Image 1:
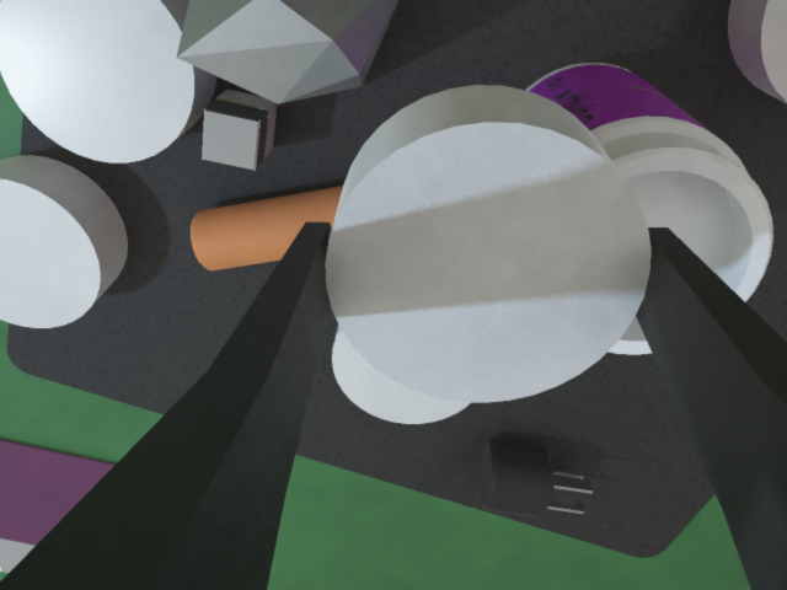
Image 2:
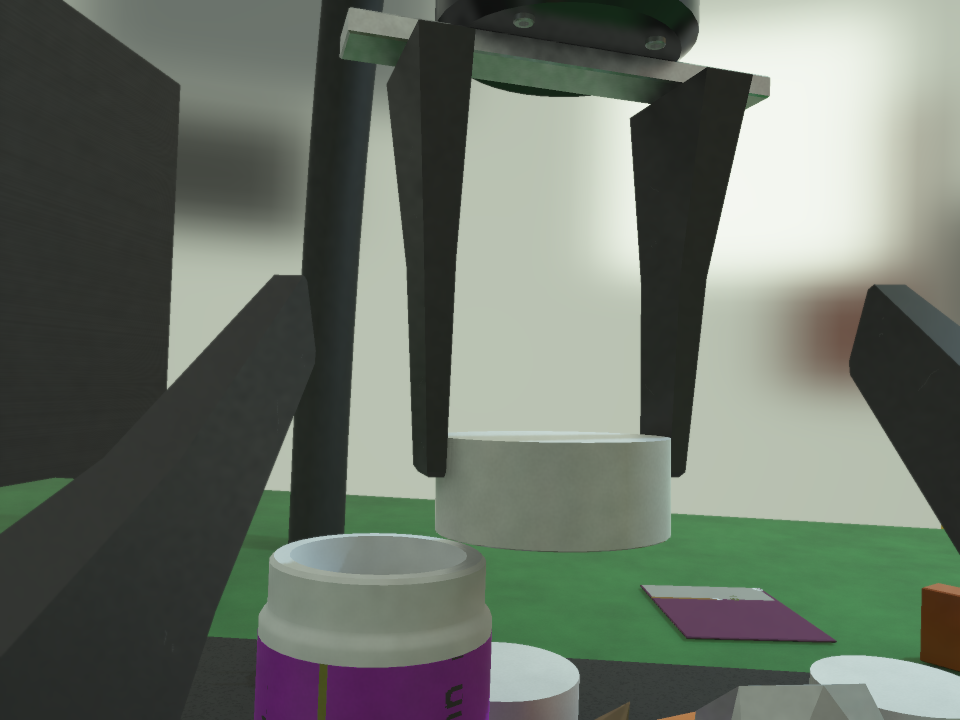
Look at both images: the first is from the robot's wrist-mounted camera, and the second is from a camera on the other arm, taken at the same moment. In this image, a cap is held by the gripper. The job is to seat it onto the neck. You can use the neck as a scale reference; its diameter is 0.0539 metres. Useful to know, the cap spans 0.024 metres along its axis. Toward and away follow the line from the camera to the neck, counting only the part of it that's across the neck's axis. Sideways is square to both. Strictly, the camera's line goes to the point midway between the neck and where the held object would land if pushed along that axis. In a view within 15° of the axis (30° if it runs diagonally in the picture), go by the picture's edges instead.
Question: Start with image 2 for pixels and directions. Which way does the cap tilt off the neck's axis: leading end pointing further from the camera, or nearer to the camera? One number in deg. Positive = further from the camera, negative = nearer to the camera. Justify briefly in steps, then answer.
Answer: If it were straight, the cap would be seen about 80° from end-on
It's seen about 81° from end-on
Its tail end leans 81 - 80 = 1° further from the camera, so its leading end points nearer to the camera
Final answer: -1

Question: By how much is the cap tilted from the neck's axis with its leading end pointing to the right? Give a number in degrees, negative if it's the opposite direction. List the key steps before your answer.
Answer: Leading end at (551, 530)
20 mm back along its center line: (551, 450)
If it were straight, that would be at (554, 450)
The difference has a component of 1.9 px to the left
At about 3.94 px/mm, that's 1.9 / 3.94 = 0.5 mm
Its tail end leans asin(0.5 / 20) = 1° that way, so its leading end points to the right
Final answer: 1
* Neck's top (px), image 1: (651, 262)
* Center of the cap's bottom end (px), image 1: (476, 224)
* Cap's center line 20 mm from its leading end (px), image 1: (484, 270)
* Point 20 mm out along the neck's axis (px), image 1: (680, 307)
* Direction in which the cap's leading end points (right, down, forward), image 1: [0.03, -0.52, 0.85]
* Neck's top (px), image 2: (379, 553)
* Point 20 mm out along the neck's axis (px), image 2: (382, 473)
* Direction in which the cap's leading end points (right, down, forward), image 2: [-0.01, 1.00, -0.05]
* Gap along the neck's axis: 7.3 mm
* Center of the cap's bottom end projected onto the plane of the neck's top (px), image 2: (550, 559)
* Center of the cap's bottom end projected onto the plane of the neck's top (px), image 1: (474, 210)

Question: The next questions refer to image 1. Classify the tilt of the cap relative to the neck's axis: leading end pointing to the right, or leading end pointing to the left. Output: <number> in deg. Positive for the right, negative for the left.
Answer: 0

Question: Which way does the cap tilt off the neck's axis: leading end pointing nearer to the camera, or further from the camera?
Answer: Nearer

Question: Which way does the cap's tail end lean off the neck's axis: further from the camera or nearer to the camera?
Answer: Further
